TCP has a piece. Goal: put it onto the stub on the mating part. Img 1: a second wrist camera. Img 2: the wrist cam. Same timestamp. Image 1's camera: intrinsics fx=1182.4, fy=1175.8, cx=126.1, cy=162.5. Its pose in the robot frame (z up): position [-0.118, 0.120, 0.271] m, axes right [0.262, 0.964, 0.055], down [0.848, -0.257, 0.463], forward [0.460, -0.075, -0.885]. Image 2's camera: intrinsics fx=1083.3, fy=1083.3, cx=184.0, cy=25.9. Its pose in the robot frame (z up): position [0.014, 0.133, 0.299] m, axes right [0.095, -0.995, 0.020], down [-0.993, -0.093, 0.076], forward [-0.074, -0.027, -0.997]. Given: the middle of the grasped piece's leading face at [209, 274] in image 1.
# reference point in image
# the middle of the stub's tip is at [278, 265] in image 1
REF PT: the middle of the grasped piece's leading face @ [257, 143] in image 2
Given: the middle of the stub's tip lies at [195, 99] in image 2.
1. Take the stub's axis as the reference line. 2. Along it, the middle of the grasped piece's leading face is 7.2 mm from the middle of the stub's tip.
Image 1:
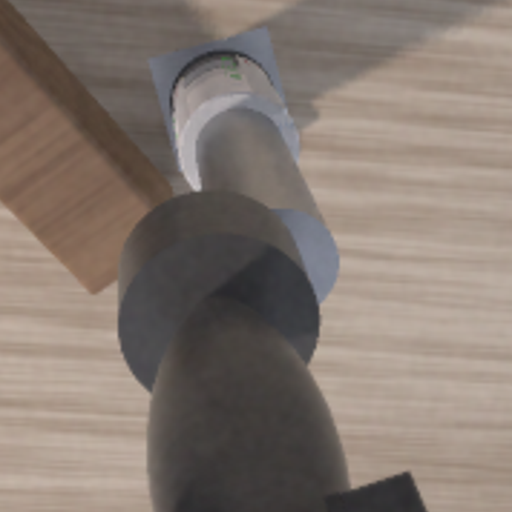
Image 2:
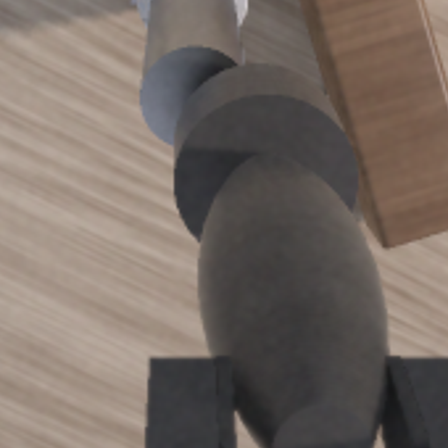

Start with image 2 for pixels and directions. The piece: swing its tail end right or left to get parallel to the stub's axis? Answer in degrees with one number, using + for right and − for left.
-1
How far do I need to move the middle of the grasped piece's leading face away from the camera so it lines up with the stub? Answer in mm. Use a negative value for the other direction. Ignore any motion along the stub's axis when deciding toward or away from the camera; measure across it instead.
-6
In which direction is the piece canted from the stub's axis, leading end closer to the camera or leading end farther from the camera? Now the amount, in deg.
farther, 3°
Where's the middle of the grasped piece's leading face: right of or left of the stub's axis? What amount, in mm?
right, 10 mm
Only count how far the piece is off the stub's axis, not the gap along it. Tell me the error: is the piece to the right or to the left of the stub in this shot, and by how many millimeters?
To the right, 10 millimeters
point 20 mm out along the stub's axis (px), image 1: [296, 316]
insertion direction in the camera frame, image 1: [0.00, -0.28, 0.96]
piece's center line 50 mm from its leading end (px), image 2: [287, 284]
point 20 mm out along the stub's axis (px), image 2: [196, 144]
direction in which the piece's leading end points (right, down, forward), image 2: [-0.01, -0.23, 0.97]
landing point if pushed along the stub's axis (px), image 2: [254, 127]
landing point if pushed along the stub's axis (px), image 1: [206, 258]
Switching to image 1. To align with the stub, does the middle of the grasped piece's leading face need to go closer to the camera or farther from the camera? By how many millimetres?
farther, 4 mm
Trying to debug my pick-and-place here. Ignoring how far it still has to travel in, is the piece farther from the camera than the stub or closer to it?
Closer
